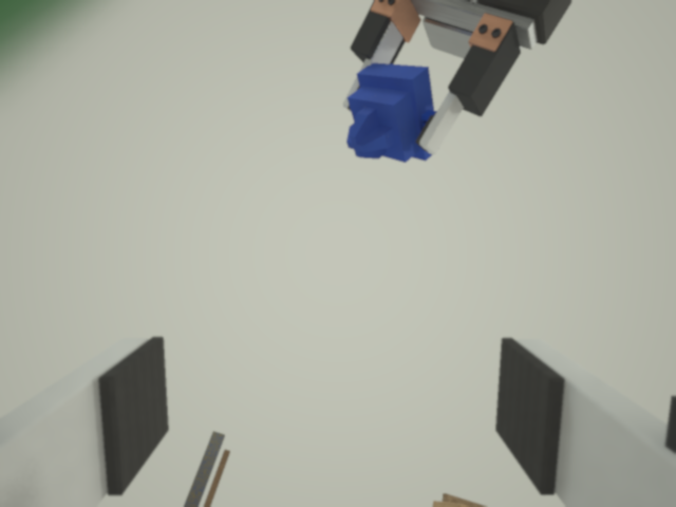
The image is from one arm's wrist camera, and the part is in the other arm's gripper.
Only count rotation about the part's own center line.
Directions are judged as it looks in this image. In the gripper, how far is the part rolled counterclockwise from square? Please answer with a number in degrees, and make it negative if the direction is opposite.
15
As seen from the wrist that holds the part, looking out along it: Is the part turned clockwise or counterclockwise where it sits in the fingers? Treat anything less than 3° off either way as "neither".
clockwise
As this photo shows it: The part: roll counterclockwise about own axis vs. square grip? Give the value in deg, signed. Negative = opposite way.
15
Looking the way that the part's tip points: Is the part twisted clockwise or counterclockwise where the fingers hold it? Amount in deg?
15° clockwise
